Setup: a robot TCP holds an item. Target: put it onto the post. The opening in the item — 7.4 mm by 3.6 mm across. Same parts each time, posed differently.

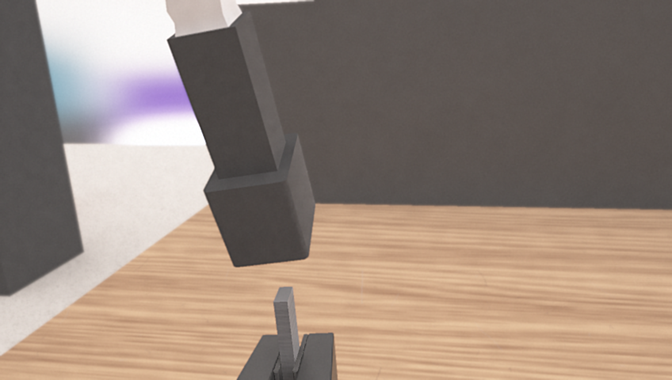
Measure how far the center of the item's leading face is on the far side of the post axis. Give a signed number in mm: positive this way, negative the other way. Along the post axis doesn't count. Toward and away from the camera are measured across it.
-3
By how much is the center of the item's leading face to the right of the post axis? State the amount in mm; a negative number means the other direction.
0
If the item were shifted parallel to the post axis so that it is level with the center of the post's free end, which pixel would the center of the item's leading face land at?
[285, 299]

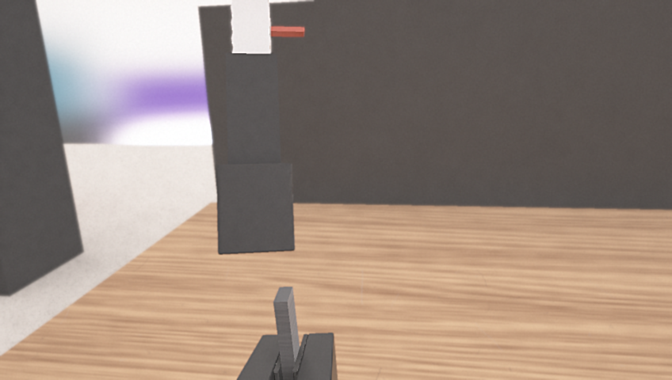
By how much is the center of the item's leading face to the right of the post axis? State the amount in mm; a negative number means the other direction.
-4
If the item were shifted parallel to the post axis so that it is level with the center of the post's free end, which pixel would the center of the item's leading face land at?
[263, 295]

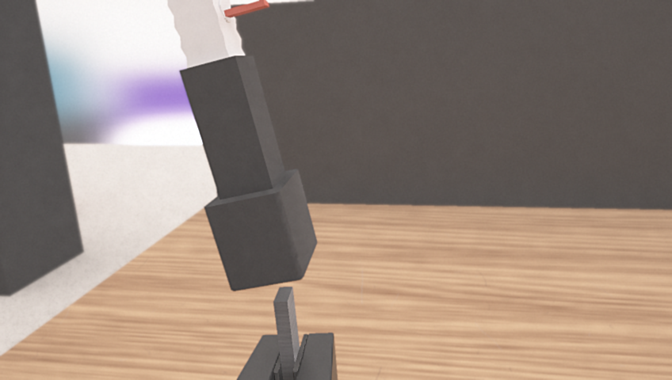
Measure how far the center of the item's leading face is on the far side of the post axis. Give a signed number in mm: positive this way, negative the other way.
-2
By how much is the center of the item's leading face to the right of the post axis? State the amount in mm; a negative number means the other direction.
0
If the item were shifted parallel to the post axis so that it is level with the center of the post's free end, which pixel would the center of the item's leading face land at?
[281, 299]
